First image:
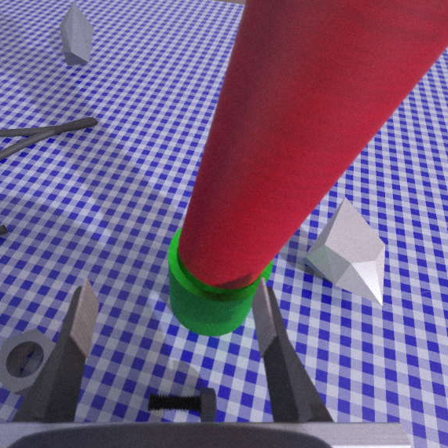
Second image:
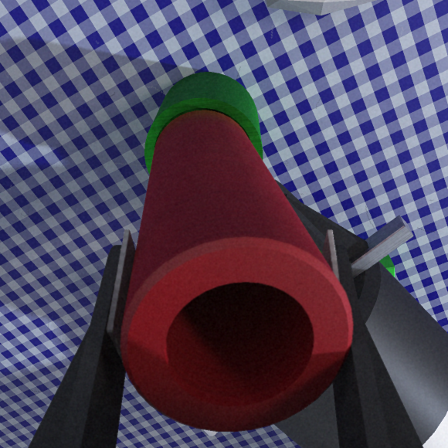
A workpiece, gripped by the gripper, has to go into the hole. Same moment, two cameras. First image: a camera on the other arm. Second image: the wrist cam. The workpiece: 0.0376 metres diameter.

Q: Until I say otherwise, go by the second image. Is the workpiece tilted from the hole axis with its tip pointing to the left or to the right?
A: Left

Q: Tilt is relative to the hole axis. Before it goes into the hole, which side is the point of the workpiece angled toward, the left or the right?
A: It's angled toward the left.

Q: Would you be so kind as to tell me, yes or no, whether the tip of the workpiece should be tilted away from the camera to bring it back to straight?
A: No

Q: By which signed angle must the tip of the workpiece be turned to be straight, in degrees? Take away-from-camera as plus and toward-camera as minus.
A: -8.2°

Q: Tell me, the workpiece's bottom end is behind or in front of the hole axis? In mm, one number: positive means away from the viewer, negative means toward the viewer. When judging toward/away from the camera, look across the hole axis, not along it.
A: 0
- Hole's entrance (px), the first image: (220, 254)
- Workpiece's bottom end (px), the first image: (221, 250)
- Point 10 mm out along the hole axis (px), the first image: (223, 240)
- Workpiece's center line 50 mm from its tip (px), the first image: (278, 142)
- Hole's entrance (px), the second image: (203, 157)
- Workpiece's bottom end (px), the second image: (203, 160)
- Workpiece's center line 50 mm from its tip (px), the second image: (212, 205)
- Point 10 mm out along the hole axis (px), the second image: (202, 167)
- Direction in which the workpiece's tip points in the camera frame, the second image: [-0.12, -0.40, 0.91]
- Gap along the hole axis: 3 mm
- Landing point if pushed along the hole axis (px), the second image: (204, 157)
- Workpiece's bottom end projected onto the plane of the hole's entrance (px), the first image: (220, 254)

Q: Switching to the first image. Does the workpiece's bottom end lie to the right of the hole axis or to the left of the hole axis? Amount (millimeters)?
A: 0 mm
